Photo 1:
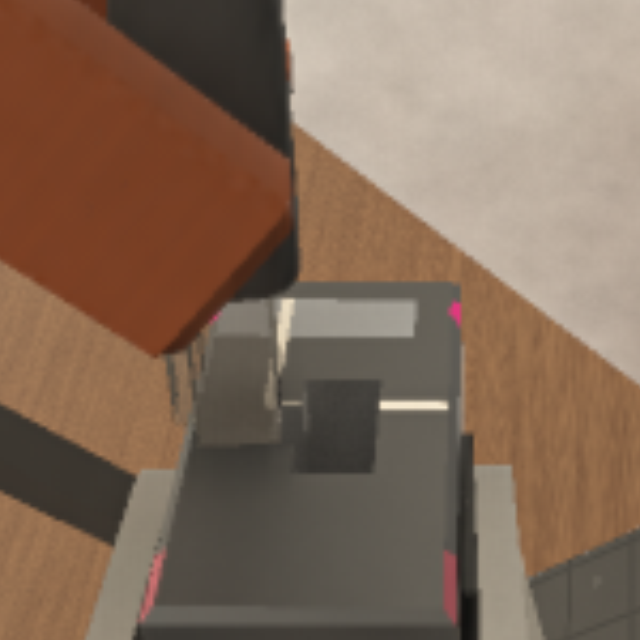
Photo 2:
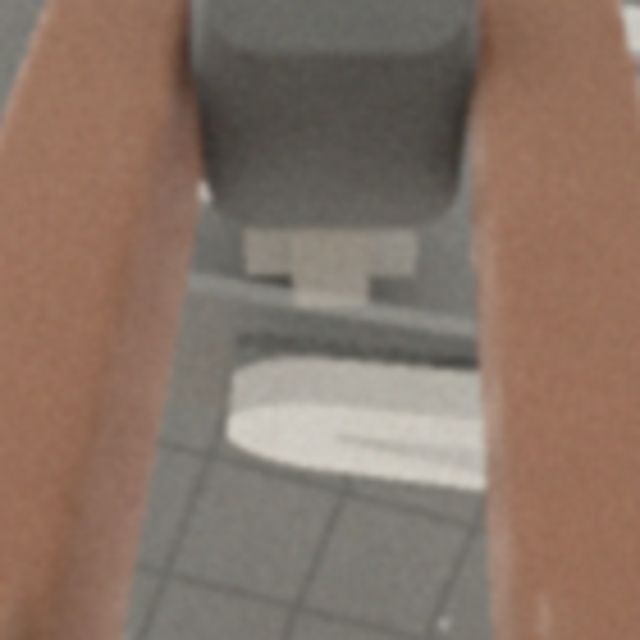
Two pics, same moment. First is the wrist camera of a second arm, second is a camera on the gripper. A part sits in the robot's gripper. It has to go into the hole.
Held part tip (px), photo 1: (241, 406)
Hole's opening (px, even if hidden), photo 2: (353, 134)
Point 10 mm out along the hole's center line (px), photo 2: (373, 79)
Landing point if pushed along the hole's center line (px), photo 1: (243, 418)
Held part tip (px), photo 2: (331, 232)
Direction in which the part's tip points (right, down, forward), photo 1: [-0.02, 0.82, 0.57]
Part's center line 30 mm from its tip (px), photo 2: (334, 47)
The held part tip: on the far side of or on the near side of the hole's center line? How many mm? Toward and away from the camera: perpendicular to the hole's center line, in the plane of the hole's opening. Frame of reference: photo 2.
Near side, 8.2 mm
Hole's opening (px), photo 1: (337, 424)
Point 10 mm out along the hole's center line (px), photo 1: (330, 335)
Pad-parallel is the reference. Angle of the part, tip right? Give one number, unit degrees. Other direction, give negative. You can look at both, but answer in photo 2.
-2
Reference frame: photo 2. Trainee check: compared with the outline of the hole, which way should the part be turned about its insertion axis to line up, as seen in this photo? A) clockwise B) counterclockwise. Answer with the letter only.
A
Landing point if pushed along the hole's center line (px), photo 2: (328, 239)
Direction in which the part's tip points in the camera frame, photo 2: [-0.04, 0.43, 0.90]
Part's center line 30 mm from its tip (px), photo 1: (205, 74)
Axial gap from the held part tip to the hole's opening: 1.4 mm
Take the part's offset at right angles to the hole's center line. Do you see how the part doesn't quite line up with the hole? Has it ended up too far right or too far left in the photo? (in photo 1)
It's ended up too far left.
